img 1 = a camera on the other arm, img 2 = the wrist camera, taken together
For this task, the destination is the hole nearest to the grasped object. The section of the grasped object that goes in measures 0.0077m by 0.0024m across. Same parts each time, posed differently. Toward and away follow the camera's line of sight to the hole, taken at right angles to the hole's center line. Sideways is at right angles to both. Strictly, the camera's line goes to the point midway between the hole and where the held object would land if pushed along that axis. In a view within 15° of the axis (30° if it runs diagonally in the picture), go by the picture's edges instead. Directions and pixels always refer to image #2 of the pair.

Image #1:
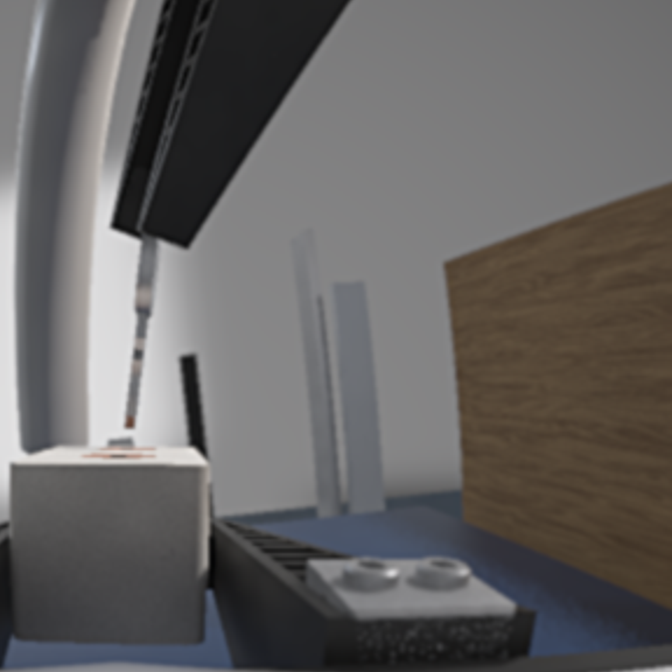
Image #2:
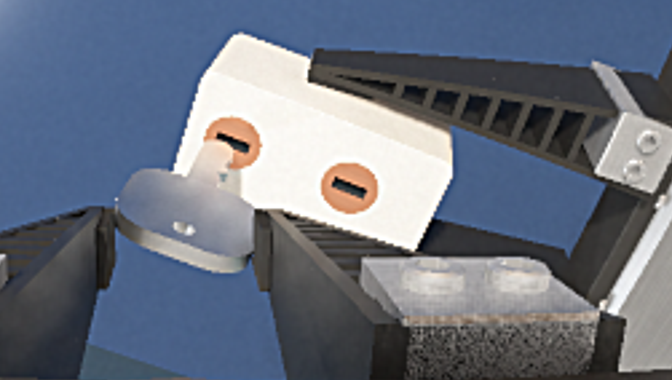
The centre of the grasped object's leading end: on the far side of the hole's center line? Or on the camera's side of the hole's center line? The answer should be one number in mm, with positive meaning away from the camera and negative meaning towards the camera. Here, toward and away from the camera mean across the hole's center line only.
0
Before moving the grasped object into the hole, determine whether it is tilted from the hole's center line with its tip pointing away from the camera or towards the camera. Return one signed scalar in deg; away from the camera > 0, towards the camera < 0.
7

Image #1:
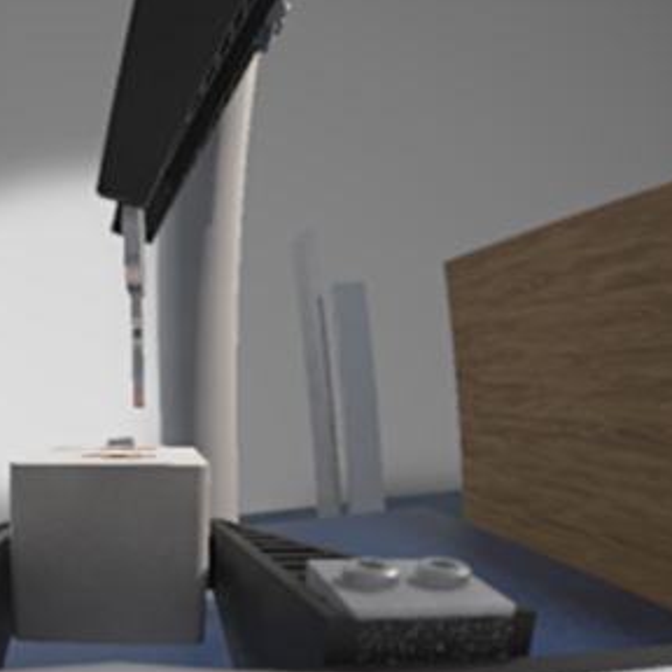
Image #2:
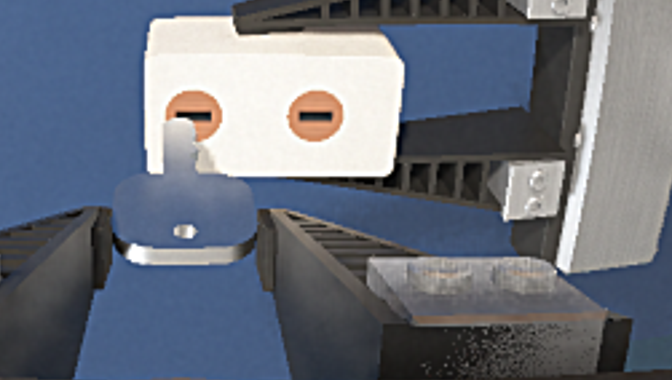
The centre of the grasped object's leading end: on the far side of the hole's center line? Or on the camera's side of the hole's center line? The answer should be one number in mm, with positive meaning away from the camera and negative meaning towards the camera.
-3
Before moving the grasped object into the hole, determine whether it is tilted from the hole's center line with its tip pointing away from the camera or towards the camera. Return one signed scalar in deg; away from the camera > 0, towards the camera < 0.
-2

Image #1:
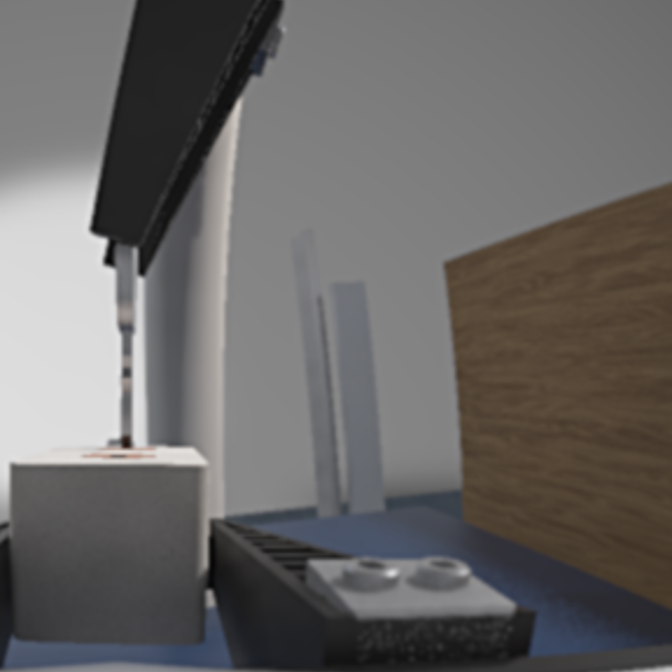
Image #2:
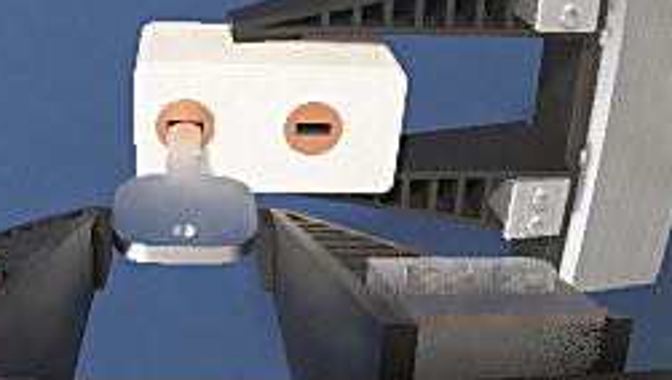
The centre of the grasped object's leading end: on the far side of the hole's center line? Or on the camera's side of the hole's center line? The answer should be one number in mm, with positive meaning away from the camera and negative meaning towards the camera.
0
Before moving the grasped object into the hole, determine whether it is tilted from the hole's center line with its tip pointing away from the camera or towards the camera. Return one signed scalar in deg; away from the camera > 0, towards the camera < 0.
0

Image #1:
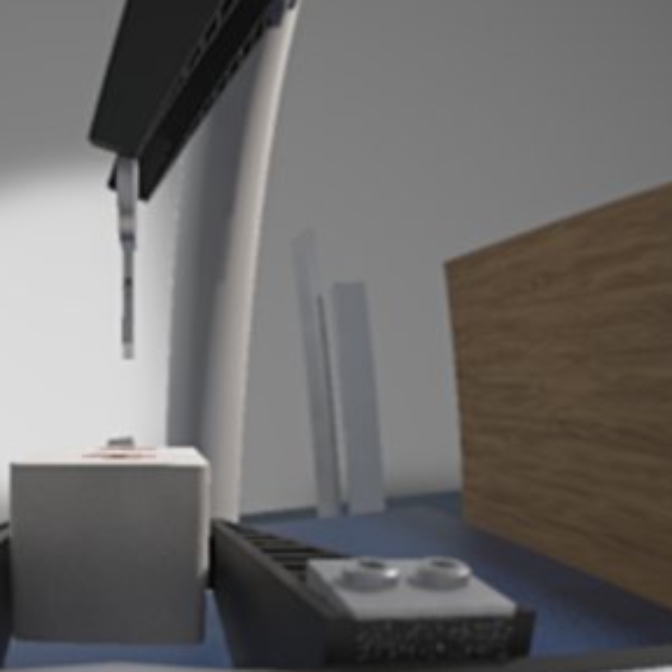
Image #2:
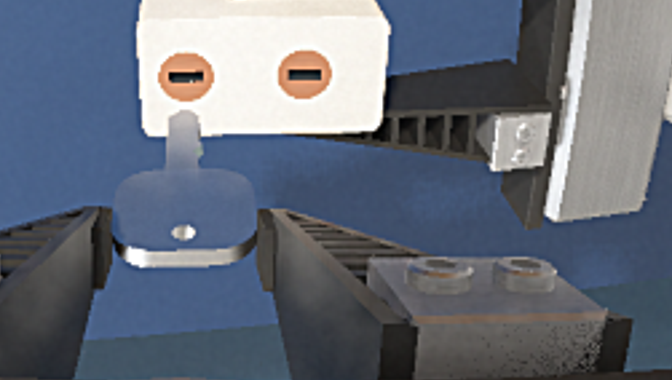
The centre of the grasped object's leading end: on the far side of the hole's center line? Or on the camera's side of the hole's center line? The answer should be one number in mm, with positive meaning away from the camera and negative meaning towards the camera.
0
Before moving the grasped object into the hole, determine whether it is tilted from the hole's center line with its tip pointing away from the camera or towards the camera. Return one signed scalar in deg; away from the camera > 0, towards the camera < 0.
0

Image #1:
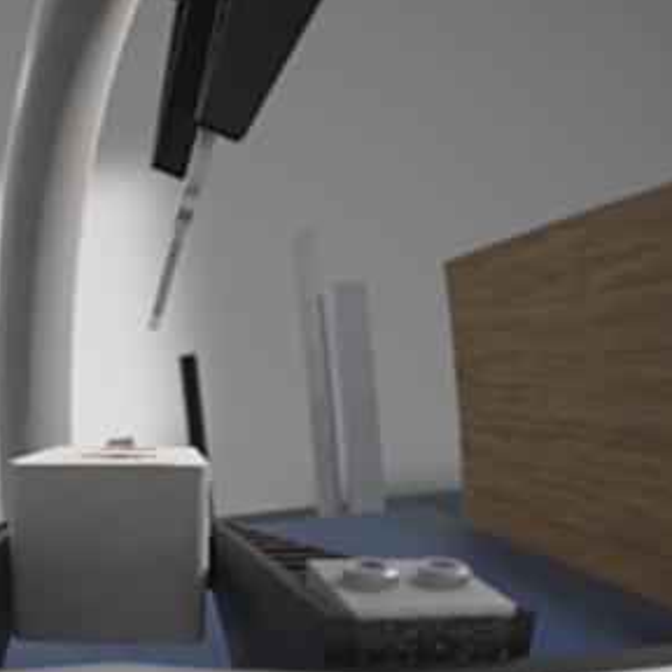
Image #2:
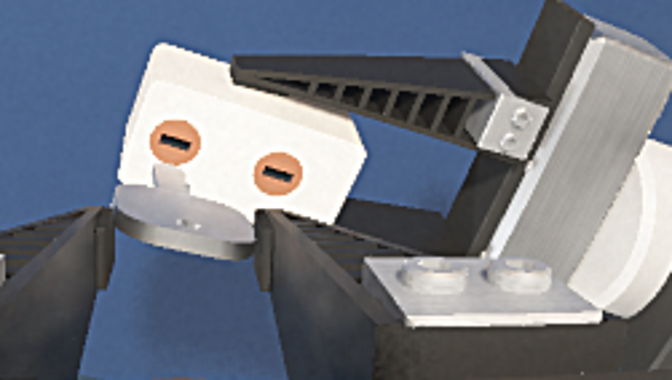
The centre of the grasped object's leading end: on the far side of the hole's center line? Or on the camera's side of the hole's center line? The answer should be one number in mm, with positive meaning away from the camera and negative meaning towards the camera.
-6
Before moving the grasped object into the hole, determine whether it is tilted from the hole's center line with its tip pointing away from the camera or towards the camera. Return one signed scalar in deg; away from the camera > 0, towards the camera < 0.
14
